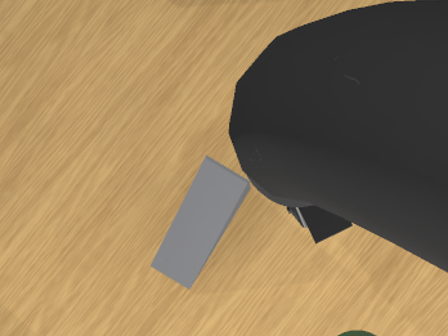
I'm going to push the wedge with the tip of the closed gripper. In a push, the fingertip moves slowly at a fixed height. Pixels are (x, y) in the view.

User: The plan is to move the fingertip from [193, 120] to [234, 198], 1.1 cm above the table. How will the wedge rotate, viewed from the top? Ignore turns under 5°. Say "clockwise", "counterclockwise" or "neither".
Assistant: clockwise

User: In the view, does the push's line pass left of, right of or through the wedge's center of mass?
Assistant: Right of it

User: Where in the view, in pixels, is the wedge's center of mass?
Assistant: [208, 210]

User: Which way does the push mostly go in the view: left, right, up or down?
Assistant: down
